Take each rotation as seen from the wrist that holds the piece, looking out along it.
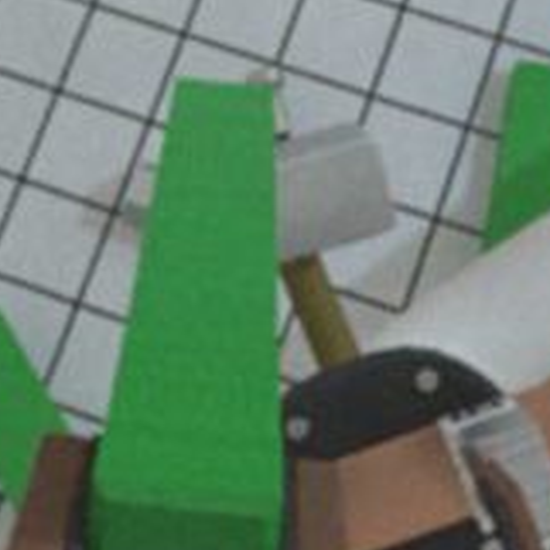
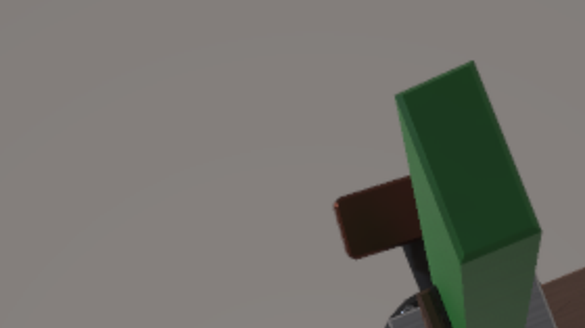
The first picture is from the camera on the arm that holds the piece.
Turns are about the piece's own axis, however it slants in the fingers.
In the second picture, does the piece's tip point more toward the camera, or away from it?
toward

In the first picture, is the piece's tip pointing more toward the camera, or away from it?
away

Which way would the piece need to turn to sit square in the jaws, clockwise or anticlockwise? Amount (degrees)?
0 degrees
